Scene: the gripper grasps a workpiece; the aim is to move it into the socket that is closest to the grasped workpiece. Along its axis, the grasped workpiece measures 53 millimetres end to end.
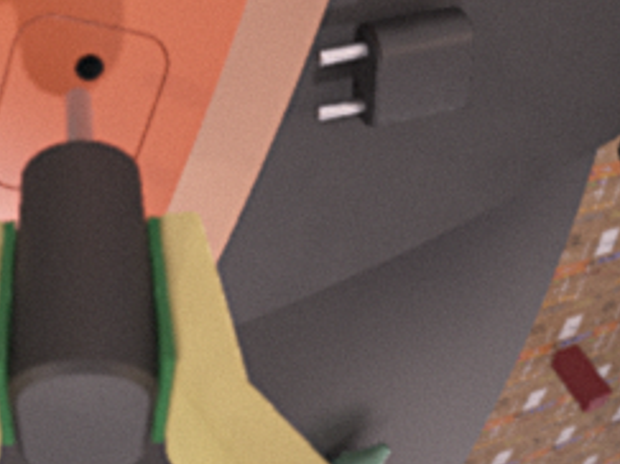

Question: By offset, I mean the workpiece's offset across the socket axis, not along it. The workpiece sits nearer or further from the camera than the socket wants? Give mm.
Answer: Nearer, 0.9 mm.

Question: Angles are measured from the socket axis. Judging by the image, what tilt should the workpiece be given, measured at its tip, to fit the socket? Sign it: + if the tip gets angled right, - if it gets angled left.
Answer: -11°

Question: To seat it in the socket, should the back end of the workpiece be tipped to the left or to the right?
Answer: right

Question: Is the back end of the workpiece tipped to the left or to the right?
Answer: left

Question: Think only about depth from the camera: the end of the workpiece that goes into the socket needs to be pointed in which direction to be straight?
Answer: Away from the camera

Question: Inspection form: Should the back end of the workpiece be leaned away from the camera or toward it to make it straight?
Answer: The back end should be leaned 12° toward the camera.

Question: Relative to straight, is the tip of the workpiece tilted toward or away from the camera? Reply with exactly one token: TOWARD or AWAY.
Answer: TOWARD

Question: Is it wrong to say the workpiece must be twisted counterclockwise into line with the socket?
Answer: Yes
